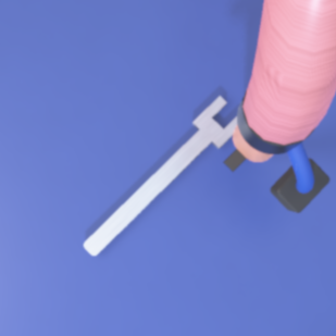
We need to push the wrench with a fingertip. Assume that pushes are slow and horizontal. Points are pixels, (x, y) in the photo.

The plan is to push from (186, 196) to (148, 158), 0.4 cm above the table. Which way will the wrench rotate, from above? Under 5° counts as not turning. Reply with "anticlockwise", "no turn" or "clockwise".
clockwise
